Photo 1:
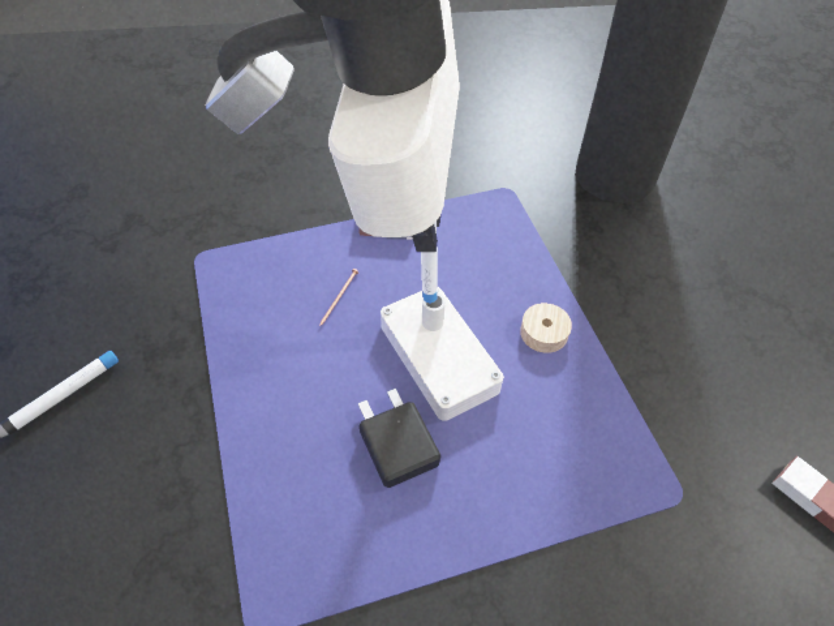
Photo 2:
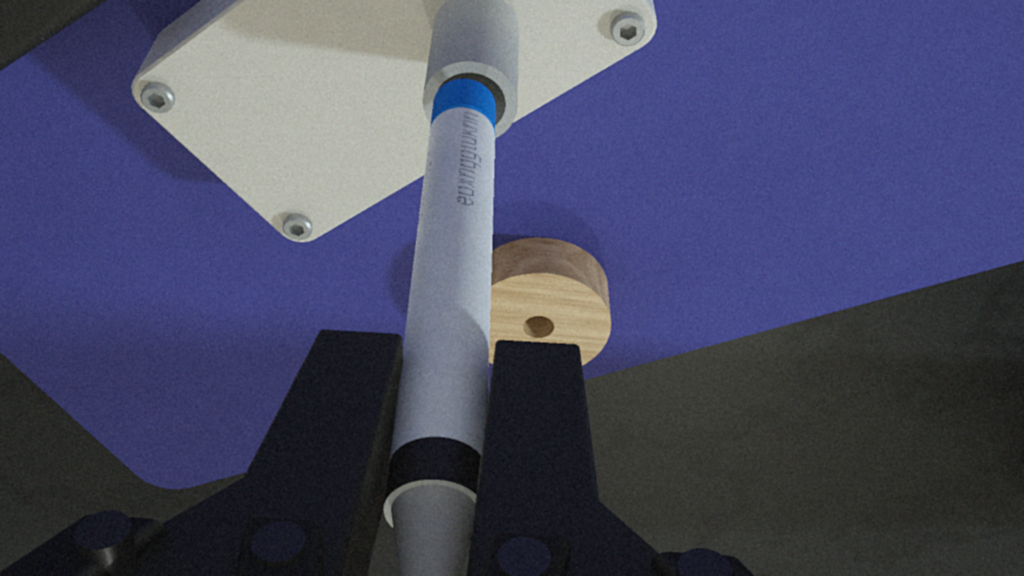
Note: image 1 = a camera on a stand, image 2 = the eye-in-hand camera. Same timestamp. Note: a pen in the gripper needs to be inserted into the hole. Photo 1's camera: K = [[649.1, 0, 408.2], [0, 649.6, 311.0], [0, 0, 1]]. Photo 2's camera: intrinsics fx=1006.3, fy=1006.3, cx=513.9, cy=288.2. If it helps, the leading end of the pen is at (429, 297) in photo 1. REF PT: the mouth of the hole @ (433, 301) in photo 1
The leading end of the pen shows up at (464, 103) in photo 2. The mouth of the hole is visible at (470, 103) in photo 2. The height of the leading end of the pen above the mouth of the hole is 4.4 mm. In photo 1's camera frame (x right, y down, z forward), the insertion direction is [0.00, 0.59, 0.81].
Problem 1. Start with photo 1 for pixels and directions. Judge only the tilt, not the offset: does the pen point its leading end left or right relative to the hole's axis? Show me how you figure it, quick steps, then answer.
Leading end at (429, 297)
30 mm back along its center line: (429, 270)
If it were straight, that would be at (431, 270)
The difference has a component of 2.0 px left
At about 1.5 px/mm, that's 2.0 / 1.5 = 1.3 mm
Its back end leans asin(1.3 / 30) = 2° that way, so its leading end points right
Answer: right
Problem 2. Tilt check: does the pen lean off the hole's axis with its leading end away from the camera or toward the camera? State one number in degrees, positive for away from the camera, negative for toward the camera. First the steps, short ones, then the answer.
Leading end at (429, 297)
30 mm back along its center line: (429, 270)
If it were straight, that would be at (431, 270)
The difference has a component of 0.5 px away from the camera
At about 1.16 px/mm, that's 0.5 / 1.16 = 0.4 mm
Its back end leans asin(0.4 / 30) = 1° that way, so its leading end points toward the camera
Answer: -1
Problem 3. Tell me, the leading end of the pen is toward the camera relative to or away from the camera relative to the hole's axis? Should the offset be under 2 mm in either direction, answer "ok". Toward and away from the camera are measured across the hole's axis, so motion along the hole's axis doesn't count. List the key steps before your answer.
Photo 1: leading end at (429, 297), hole at (433, 301)
Photo 2: leading end at (464, 103), hole at (470, 103)
Let g be the gap along the axis, d the offset away from photo 1's camera, and s the offset to the right in photo 1
s ≈ -2.8 mm
In photo 1 it looks 2.2 mm out along the axis: 0.6 g + 0.8 d = 2.2
In photo 2 it looks -1.0 mm across the axis (right is positive): 0.99 d + 0.15 s = -1.0
Solving: g = 4.4 mm, d = -0.6 mm
Answer: ok
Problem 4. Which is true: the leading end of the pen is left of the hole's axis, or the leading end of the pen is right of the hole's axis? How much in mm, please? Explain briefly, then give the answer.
Leading end at (429, 297), hole at (433, 301)
Gap along the axis ≈ 4.4 mm
Pushed straight in, it lands at (429, 301)
Its miss has a component of 4.0 px left
Scale that way ≈ 1.41 px/mm
Offset = 4.0 / 1.41 = 2.8 mm
Answer: left, 2.8 mm
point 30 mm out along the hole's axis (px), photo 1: (435, 274)
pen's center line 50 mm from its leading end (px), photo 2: (450, 299)
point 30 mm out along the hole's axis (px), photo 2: (461, 212)
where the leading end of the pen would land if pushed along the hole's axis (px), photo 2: (465, 89)
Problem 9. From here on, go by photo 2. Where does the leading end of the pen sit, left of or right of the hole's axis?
left
